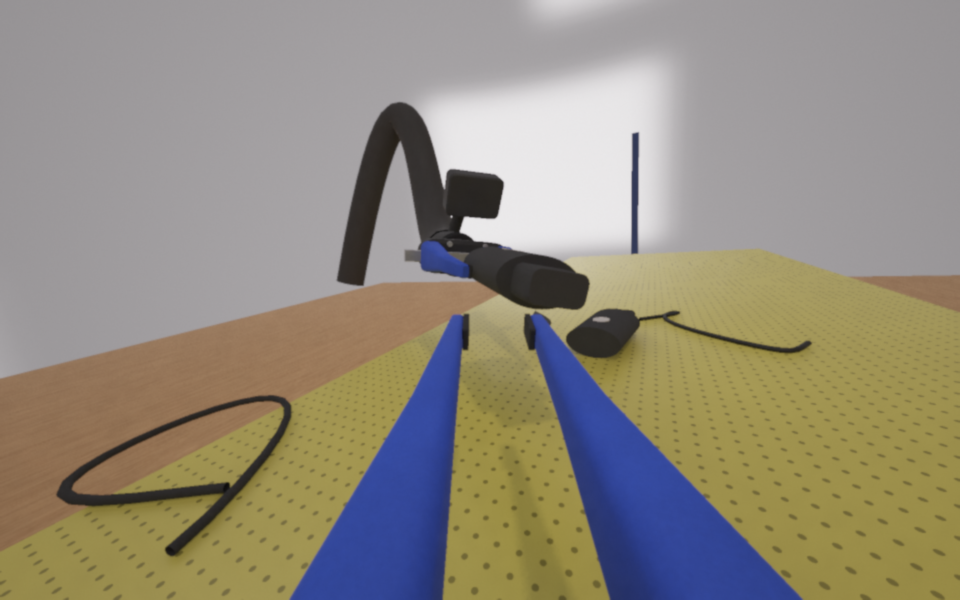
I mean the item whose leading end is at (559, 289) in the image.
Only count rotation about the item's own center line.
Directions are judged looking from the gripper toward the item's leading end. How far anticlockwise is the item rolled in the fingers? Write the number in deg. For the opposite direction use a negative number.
6

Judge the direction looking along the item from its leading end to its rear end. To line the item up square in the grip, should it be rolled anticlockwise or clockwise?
Anticlockwise

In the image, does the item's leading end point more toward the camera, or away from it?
Toward
